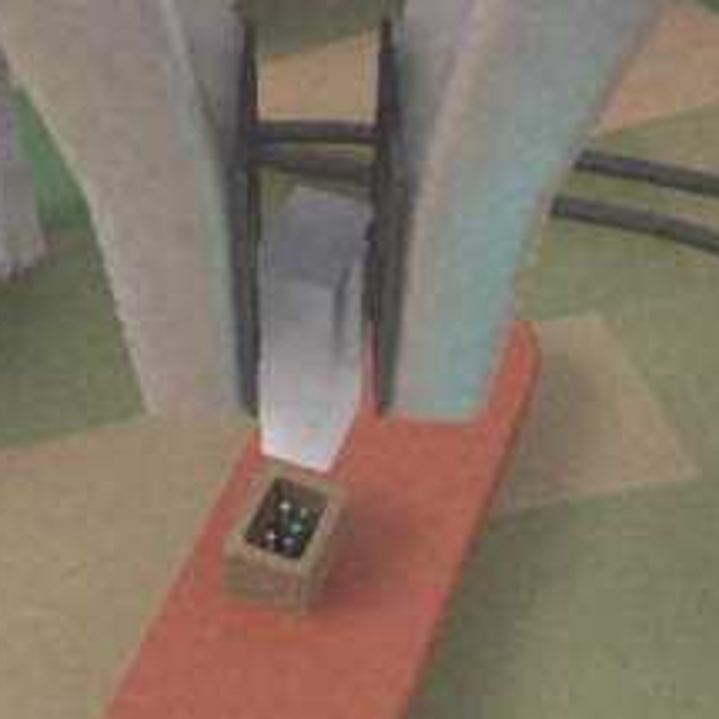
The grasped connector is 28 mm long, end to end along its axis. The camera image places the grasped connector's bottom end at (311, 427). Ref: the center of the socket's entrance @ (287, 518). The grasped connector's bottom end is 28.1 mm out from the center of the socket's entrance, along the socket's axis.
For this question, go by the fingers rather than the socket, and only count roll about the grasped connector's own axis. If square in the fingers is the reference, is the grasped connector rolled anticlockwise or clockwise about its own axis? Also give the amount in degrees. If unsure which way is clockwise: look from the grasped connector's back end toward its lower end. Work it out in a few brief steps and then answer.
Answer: Across its lower end, its midline runs from (279, 417) to (344, 438)
Square in the fingers, that would run from (276, 427) to (346, 427)
So it's rolled about 22° clockwise
So: 22 deg clockwise
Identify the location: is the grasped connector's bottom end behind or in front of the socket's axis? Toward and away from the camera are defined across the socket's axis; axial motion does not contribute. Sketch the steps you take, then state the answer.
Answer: Lower end at (311, 427), socket at (287, 518)
Gap along the axis ≈ 28.1 mm
Pushed straight in, it lands at (305, 558)
Its miss has a component of 39.4 px toward the viewer
Scale that way ≈ 6.65 px/mm
Offset = 39.4 / 6.65 = 5.9 mm
So: In front
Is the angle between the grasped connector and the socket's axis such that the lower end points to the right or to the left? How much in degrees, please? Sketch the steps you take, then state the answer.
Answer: Lower end at (311, 427)
20 mm back along its center line: (313, 298)
If it were straight, that would be at (318, 302)
The difference has a component of 5.2 px to the left
At about 10.74 px/mm, that's 5.2 / 10.74 = 0.5 mm
Its back end leans asin(0.5 / 20) = 1° that way, so its lower end points to the right
So: 1 deg right
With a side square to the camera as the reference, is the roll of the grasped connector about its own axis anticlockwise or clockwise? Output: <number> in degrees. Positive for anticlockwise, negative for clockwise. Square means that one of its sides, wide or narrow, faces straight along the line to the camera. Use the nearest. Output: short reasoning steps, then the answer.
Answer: Across its lower end, its midline runs from (279, 417) to (344, 438)
Square to the camera, that would run from (276, 427) to (346, 428)
So it's rolled about 21° clockwise
So: -21
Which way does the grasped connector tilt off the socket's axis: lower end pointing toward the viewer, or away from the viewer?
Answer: Toward
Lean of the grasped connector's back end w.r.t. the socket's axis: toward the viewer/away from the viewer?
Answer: Away
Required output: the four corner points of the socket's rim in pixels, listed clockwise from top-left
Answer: (274, 474), (332, 495), (300, 563), (240, 541)
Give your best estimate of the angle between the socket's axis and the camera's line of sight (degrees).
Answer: 32
